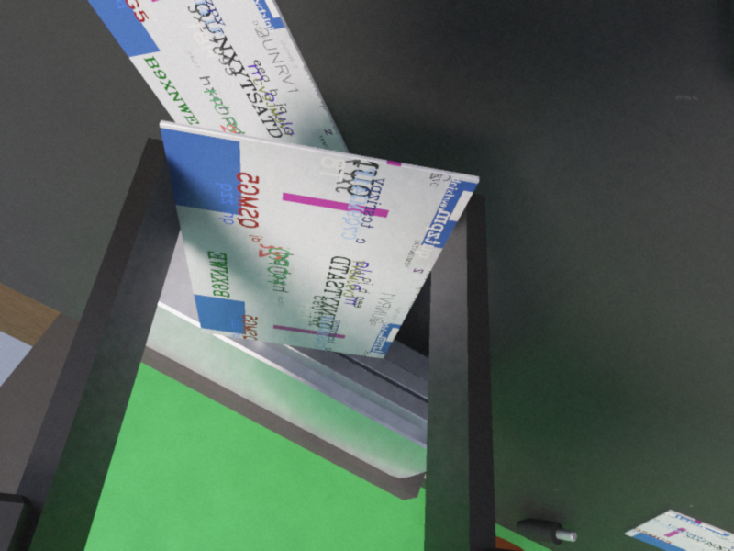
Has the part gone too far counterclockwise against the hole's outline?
Yes
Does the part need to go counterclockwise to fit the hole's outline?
No
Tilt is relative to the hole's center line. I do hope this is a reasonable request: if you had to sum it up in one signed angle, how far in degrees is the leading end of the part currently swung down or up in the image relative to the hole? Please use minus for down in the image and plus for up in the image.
-4°
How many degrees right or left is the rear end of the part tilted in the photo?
8° left.
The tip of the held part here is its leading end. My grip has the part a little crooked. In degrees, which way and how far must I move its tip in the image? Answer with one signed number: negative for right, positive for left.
8°
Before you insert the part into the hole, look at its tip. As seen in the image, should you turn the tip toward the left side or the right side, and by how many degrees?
The left side, 8 degrees
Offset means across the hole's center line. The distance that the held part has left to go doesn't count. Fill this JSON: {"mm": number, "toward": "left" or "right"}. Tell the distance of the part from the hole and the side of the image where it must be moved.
{"mm": 24.3, "toward": "right"}
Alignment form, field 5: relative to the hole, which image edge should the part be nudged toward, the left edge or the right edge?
Right edge
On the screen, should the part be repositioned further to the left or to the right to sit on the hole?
It should be repositioned further to the right.
